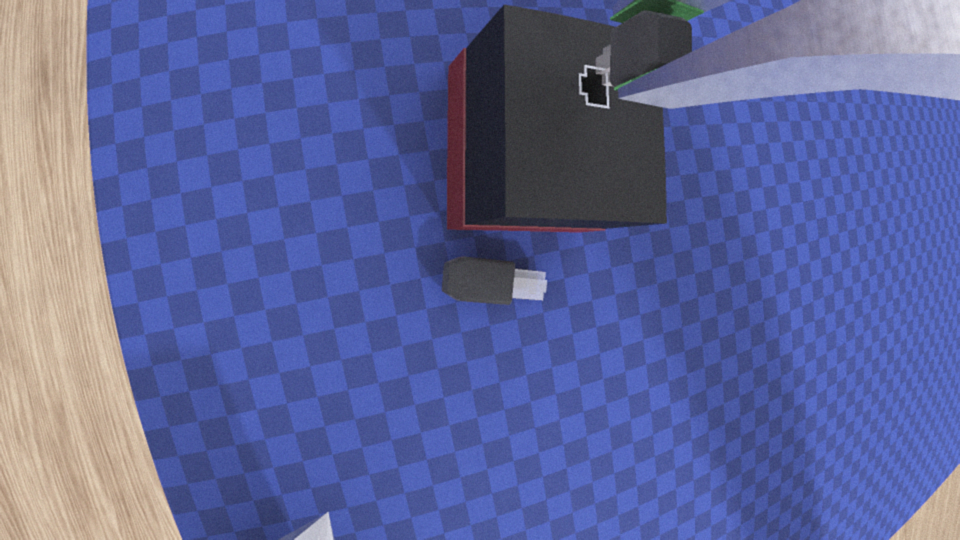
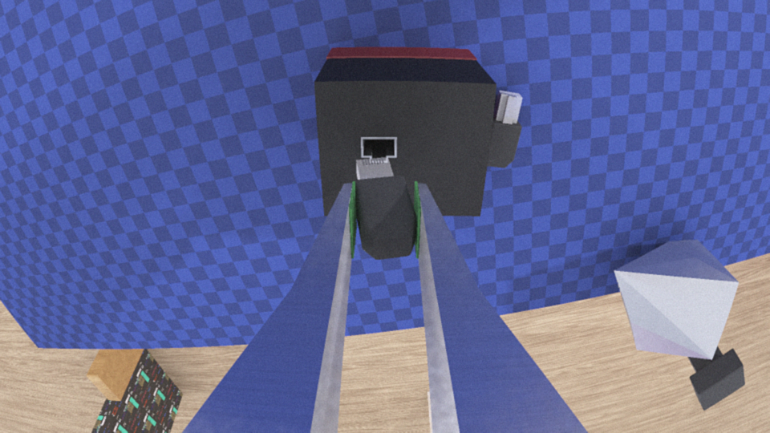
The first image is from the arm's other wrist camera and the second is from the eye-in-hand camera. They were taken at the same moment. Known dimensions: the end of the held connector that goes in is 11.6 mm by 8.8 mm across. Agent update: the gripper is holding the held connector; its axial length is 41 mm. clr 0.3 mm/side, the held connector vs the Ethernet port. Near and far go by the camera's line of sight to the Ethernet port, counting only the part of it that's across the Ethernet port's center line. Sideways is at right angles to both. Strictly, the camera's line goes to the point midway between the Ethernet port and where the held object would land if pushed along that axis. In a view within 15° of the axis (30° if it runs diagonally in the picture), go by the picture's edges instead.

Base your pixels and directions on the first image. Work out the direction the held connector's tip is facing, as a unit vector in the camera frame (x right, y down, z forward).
[-0.14, -0.19, 0.97]
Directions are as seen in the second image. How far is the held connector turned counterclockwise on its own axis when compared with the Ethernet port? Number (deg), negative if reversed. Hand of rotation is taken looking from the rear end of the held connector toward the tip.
+0.1
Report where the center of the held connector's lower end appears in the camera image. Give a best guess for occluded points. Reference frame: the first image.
(612, 67)
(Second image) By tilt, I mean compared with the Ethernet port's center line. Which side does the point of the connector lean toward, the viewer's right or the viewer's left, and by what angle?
The viewer's left, 10.5°
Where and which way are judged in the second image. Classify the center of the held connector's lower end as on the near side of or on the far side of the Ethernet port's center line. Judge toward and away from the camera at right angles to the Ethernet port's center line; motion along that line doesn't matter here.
far side
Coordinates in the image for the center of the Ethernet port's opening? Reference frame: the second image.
(378, 147)
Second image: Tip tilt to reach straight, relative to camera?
10.3° away from the camera.
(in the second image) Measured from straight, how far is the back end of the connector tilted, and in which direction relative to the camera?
10.3°, away from the camera
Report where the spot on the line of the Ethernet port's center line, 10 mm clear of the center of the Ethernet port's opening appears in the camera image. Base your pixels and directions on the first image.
(613, 77)
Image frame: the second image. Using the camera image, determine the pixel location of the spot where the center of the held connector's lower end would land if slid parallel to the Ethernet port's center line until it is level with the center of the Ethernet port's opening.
(372, 151)
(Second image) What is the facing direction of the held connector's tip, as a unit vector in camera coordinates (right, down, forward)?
[-0.17, -0.69, 0.70]
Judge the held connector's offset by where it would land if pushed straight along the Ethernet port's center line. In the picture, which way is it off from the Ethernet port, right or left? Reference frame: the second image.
left
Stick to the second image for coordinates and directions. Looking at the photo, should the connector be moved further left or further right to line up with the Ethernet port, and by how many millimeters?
Further right, 2.2 mm
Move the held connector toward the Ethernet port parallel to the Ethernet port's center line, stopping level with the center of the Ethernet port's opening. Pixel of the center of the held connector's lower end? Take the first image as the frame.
(592, 79)
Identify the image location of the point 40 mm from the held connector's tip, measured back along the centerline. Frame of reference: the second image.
(392, 245)
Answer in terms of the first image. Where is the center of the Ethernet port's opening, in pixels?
(596, 86)
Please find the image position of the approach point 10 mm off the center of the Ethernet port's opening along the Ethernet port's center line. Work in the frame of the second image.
(378, 158)
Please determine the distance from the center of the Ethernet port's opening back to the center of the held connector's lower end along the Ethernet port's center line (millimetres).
12.3 mm
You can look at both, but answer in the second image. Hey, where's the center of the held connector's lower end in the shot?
(372, 165)
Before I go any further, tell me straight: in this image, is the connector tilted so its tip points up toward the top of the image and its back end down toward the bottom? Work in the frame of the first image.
Yes
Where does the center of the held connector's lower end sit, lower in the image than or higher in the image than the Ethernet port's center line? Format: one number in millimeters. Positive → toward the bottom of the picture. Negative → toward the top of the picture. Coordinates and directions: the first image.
-2.9
